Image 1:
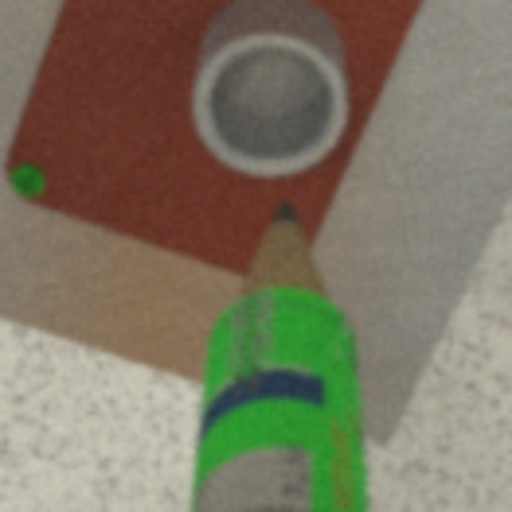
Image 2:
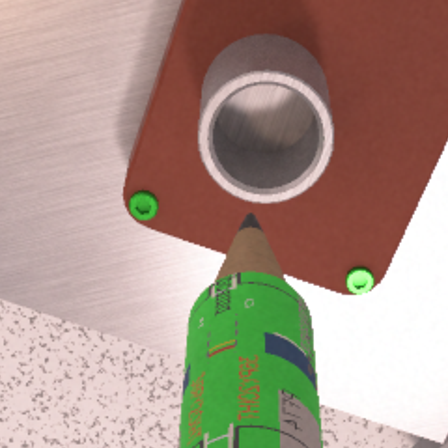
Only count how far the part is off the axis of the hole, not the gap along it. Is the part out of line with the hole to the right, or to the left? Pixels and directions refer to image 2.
left

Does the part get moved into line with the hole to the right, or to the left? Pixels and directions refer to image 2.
right

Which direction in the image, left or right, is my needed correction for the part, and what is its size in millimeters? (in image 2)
Right, 3.1 mm
